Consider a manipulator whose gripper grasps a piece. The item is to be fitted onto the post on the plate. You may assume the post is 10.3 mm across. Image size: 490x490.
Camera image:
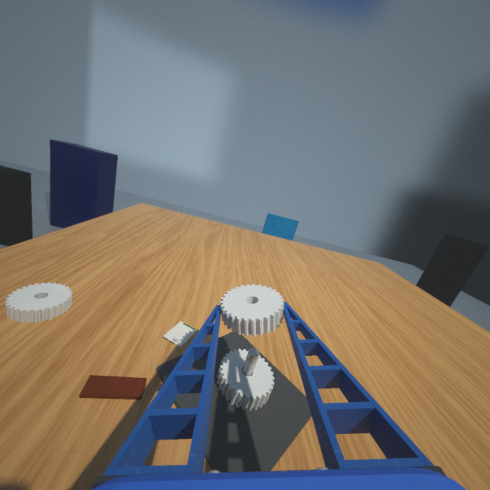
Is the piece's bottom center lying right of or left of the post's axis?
left
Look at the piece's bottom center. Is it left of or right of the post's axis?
left
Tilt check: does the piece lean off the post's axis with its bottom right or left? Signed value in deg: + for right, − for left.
17
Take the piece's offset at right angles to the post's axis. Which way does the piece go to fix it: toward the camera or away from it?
Away from the camera, 3.7 mm.
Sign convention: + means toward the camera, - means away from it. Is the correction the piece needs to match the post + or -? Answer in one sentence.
The correction is -.
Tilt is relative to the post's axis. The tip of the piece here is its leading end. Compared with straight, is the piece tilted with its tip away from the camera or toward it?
It's tilted with its tip away from the camera.
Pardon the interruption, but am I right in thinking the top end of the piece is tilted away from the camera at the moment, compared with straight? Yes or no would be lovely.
No
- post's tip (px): (254, 352)
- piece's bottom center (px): (252, 314)
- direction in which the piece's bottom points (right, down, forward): [0.05, 0.95, 0.32]
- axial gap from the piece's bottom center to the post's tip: 38.5 mm
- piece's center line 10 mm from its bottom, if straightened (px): (255, 304)
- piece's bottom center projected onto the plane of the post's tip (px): (240, 349)
